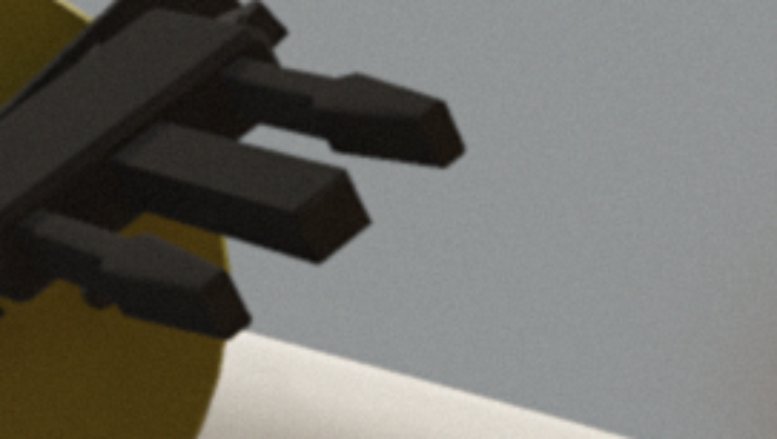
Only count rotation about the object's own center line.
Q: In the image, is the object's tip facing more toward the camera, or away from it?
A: Toward
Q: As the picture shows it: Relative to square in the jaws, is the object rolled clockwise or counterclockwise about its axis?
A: Clockwise
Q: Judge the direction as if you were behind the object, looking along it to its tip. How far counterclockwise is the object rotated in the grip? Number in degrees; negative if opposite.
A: 8
